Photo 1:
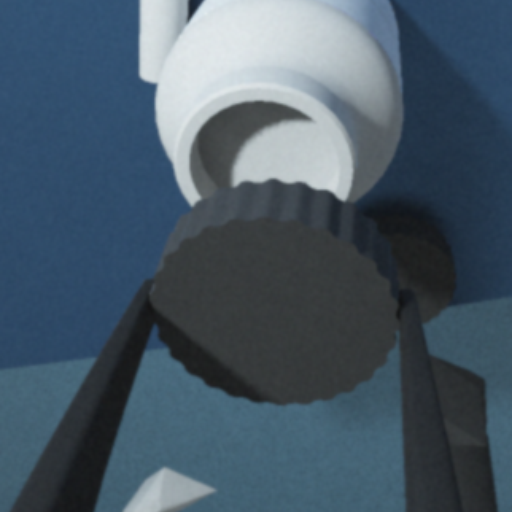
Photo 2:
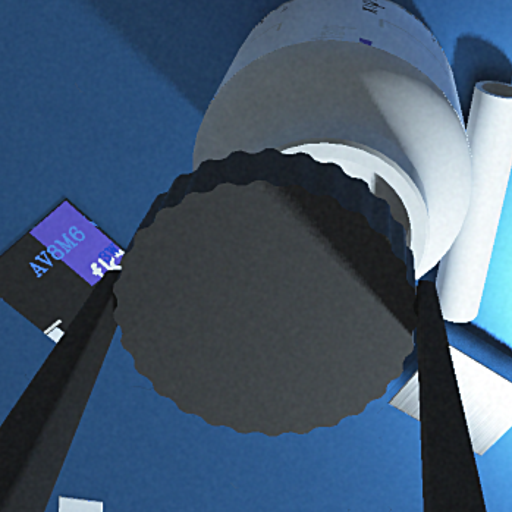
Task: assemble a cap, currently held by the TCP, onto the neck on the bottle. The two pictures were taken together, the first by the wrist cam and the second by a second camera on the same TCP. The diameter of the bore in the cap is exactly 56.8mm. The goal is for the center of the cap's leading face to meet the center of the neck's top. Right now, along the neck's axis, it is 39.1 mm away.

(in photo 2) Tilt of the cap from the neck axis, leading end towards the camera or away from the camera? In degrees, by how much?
0°
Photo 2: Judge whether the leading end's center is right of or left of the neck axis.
Left
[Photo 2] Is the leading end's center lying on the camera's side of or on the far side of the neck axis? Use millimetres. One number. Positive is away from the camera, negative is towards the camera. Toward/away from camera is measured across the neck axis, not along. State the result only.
-8.2
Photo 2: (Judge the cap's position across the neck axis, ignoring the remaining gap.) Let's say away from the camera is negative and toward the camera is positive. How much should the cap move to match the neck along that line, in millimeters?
-8.2 mm
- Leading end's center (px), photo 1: (279, 280)
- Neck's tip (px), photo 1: (263, 169)
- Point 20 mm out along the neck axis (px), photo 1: (253, 207)
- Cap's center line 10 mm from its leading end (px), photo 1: (275, 305)
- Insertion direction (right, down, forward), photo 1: [-0.02, -0.61, 0.79]
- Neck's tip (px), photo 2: (326, 236)
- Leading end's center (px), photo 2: (275, 279)
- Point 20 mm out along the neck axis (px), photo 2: (321, 274)
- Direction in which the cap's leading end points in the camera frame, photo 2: [-0.03, -0.47, 0.88]
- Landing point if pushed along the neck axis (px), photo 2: (292, 202)
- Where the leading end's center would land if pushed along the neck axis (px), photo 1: (293, 197)
